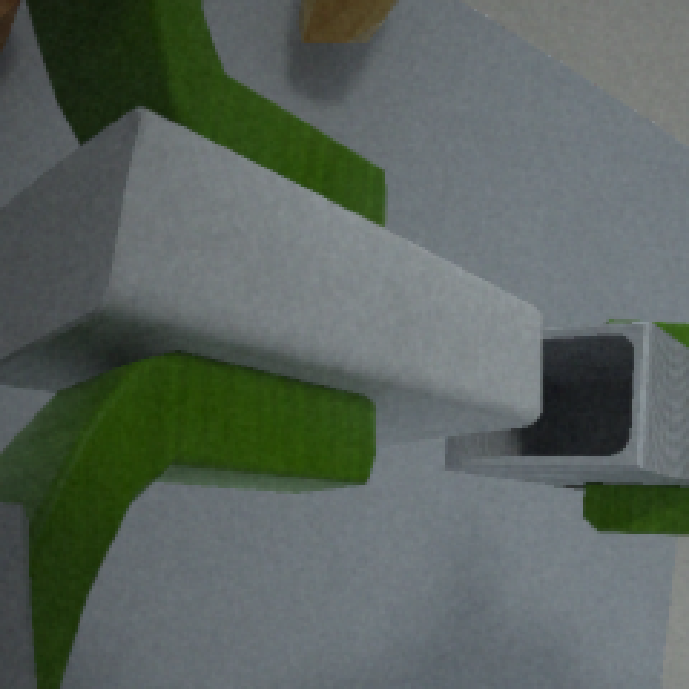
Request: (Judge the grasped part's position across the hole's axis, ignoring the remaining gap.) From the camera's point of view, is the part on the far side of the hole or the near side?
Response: The far side
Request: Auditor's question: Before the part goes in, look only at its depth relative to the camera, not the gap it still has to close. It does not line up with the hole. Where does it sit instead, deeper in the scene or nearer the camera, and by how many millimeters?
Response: Deeper in the scene, 3.3 mm
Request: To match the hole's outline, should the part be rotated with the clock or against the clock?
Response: with
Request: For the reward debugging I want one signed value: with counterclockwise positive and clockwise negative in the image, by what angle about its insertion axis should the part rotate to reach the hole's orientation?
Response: -5°
